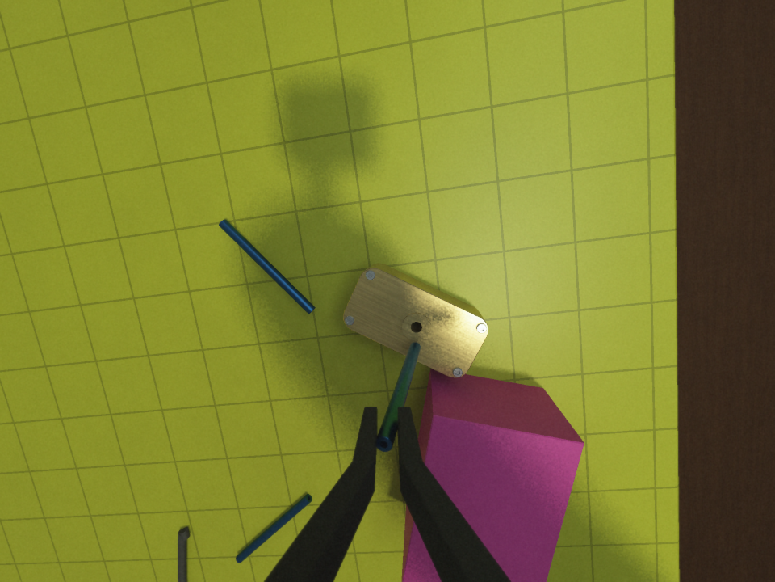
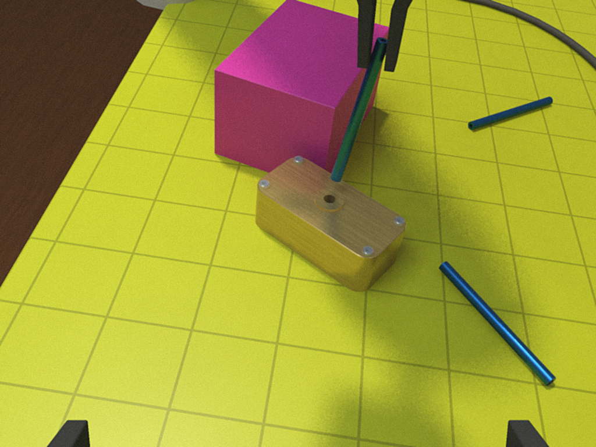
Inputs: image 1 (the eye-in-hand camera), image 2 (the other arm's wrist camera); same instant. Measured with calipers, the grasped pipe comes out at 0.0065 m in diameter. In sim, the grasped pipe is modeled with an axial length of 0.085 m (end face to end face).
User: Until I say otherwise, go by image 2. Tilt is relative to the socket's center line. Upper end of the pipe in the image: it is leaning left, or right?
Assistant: right
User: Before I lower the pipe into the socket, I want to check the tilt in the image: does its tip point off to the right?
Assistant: No
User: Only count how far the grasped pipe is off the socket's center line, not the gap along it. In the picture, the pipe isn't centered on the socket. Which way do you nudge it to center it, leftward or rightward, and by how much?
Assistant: Leftward, 1.3 mm
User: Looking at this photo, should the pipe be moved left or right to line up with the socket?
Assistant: It should be moved left.
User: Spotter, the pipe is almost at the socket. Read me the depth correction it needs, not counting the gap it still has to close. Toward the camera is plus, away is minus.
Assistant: +10.0 mm
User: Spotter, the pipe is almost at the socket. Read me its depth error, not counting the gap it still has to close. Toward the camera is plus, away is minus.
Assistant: -10.0 mm
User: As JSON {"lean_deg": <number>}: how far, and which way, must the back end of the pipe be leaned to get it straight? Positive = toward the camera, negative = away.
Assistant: {"lean_deg": 5}
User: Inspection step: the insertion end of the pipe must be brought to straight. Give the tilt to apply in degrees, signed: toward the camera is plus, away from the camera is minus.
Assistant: -5°
